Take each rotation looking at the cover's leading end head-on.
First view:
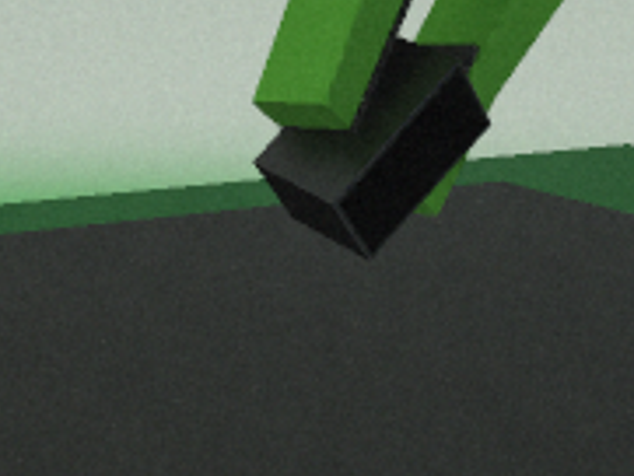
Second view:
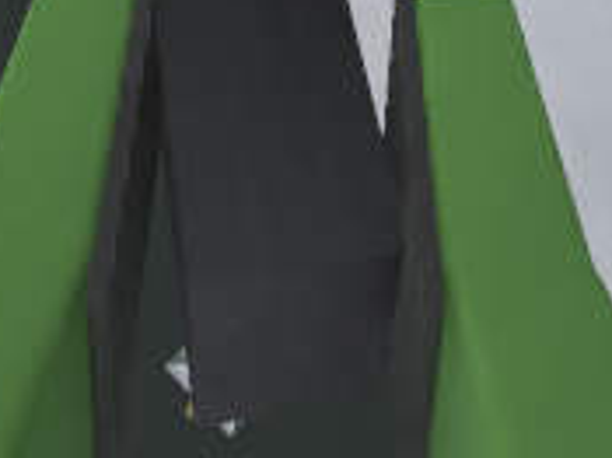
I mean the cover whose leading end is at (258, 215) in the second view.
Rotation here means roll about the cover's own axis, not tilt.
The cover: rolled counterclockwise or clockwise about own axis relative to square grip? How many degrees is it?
clockwise, 12 deg
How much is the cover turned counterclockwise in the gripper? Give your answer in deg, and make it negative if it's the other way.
-12
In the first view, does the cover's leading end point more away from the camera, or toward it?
toward
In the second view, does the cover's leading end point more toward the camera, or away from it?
away
